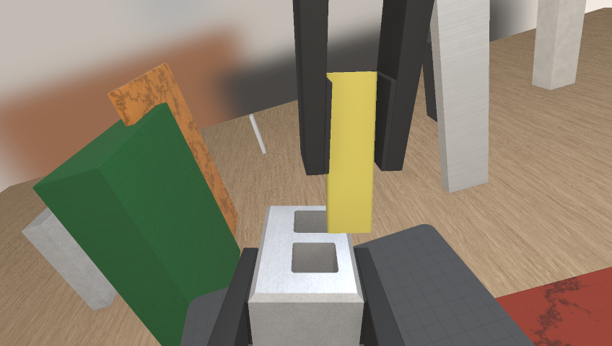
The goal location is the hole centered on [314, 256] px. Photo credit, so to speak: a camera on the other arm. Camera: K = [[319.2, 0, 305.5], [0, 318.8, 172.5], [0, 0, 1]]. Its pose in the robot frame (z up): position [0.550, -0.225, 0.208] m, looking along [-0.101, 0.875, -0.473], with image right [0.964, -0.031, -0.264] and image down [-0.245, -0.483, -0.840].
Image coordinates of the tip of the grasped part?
(347, 223)
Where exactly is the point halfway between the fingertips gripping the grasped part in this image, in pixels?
(348, 161)
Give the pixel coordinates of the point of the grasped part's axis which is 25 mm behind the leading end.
(348, 153)
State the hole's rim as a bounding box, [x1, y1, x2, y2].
[291, 242, 338, 272]
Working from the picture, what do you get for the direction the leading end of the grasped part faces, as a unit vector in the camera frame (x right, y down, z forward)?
[0.03, 0.95, 0.31]
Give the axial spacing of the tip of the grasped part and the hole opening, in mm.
6
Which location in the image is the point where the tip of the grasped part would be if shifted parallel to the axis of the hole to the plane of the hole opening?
(346, 237)
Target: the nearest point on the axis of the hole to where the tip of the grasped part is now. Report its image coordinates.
(314, 241)
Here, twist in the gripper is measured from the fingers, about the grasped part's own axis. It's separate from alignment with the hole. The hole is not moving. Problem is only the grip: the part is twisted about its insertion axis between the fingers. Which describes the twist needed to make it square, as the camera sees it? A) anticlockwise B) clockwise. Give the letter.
A
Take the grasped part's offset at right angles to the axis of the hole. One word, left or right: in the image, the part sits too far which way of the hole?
right
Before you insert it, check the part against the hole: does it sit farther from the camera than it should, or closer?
Farther
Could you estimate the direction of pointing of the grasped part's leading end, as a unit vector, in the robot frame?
[-0.23, -0.19, -0.95]
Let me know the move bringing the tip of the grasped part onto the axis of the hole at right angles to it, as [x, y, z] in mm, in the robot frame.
[-11.4, -9.6, 3.6]
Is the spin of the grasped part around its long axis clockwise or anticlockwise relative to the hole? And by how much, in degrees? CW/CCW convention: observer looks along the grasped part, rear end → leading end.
1° clockwise
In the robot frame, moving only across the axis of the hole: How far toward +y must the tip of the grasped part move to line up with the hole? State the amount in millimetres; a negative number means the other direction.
-10
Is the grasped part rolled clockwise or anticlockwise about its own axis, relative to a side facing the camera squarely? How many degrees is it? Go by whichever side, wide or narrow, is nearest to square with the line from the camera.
6° anticlockwise
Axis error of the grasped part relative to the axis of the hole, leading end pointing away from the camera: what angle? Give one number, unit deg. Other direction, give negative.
-8
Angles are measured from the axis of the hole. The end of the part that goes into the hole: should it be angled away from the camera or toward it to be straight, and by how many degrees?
Away from the camera, 8°
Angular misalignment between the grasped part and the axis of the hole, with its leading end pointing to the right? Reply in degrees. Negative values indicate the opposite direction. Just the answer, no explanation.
3
